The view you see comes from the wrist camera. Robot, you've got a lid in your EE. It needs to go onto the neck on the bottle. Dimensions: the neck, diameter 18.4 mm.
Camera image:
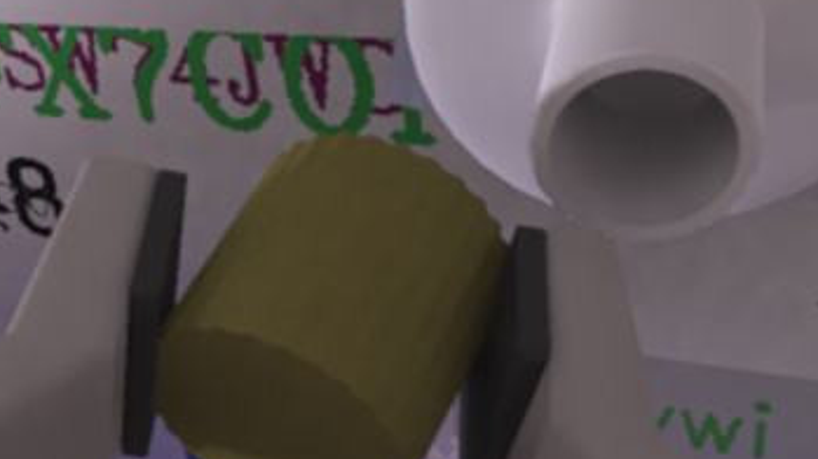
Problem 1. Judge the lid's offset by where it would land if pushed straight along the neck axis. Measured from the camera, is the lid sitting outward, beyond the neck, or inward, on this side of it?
Outward
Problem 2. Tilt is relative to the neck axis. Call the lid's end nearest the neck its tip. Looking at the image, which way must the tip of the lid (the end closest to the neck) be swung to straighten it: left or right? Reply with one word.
left
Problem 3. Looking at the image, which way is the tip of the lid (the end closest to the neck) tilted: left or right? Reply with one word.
right
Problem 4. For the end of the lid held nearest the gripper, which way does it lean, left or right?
left
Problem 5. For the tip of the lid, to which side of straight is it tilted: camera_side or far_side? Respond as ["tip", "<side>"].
["tip", "camera_side"]
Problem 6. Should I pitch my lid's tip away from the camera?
Yes.
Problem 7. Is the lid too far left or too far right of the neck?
left
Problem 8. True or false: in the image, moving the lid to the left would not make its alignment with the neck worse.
False
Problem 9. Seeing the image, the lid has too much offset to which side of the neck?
The left
